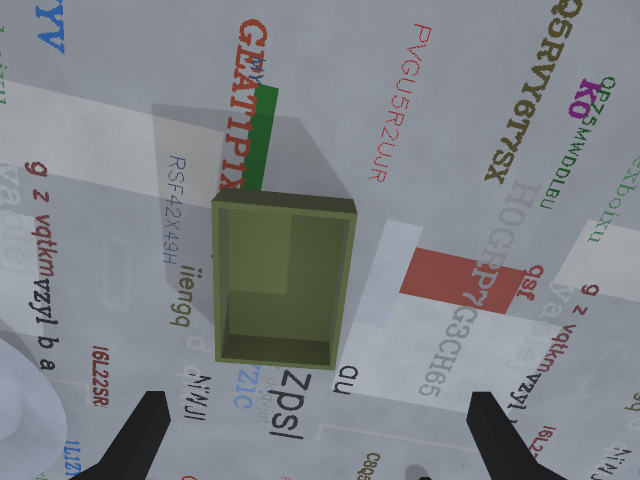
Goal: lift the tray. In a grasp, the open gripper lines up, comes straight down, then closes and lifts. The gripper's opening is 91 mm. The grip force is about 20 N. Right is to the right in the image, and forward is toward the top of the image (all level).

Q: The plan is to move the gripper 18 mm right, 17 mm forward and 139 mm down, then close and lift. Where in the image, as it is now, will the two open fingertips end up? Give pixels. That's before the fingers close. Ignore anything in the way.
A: (276, 206) and (419, 207)

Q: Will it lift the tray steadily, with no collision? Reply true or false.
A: false
